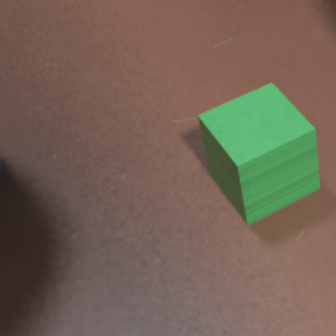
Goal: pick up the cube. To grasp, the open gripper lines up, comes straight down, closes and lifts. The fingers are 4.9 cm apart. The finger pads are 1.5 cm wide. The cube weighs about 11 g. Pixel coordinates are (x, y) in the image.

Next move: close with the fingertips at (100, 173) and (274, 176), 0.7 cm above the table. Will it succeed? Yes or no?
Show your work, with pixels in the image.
Way in: a finger hits the cube at (267, 153).
Answer: No
